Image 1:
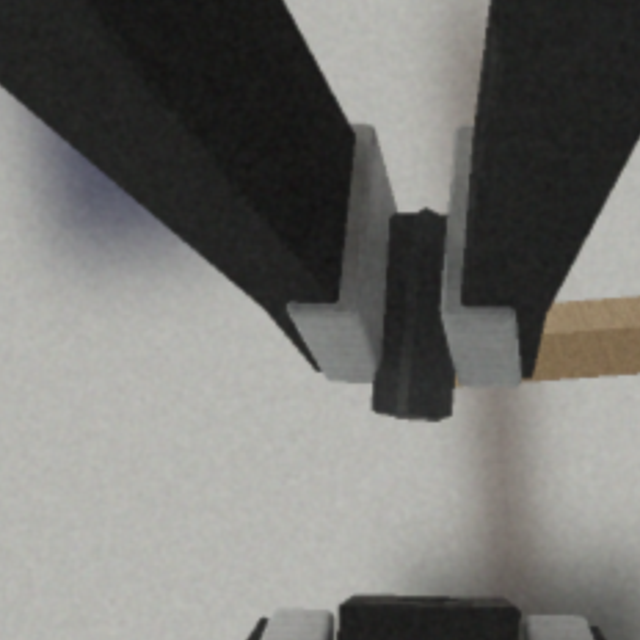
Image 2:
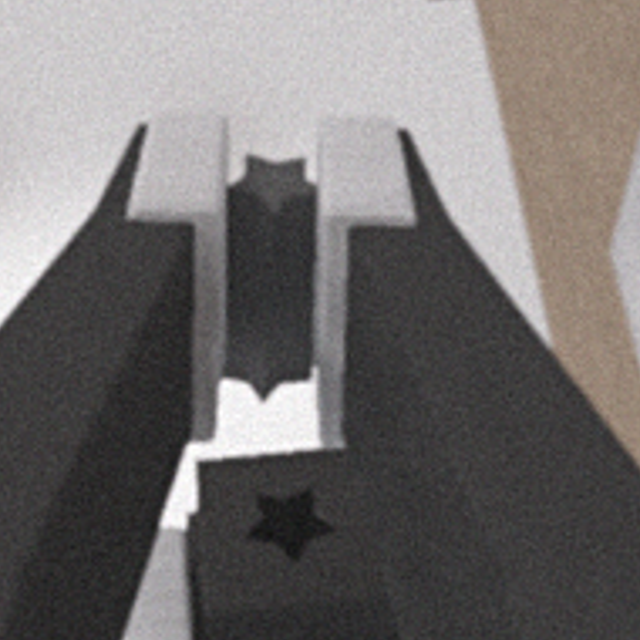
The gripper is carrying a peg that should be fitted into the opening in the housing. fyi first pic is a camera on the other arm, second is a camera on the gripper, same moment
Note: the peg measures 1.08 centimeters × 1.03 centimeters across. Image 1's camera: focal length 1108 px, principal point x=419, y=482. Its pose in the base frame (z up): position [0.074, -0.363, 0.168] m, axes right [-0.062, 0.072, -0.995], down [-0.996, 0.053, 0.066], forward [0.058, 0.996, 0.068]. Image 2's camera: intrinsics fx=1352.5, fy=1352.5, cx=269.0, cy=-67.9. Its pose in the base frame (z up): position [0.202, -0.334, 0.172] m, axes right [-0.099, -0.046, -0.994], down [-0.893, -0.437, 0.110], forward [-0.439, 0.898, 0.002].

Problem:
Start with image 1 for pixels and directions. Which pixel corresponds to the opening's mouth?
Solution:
x=429, y=600
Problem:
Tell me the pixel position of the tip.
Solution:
x=412, y=417
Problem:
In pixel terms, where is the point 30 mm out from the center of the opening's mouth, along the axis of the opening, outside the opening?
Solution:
x=435, y=372
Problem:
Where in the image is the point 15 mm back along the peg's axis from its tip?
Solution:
x=422, y=305
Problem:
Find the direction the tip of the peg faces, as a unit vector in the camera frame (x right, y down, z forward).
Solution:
[-0.09, 0.99, -0.05]
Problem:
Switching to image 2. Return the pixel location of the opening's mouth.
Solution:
x=289, y=520
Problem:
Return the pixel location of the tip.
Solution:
x=263, y=372
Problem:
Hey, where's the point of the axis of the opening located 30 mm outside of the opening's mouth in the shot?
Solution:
x=288, y=329
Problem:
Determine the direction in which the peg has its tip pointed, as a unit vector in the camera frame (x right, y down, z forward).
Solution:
[-0.05, 0.90, 0.43]
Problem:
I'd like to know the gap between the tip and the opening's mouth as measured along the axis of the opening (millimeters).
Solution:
23.9
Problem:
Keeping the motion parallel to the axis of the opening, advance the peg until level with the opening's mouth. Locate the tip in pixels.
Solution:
x=266, y=522
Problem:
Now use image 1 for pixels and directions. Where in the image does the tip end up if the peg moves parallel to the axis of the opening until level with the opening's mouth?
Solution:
x=408, y=599
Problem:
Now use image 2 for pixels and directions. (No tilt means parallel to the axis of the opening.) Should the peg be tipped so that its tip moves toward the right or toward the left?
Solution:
Its tip should move toward the right.
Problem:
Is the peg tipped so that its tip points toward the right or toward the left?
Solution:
Its tip points toward the left.
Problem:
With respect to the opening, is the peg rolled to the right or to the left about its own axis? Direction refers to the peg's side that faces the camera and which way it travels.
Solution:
Left
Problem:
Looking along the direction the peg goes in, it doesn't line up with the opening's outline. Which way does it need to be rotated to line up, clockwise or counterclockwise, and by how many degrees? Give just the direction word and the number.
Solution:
counterclockwise 7
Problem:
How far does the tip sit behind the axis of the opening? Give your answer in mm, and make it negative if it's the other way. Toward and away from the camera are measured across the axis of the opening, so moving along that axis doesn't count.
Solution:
-0.2
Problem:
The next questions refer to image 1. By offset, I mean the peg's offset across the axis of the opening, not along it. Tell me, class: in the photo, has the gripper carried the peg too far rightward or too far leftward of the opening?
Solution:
It has carried it too far leftward.
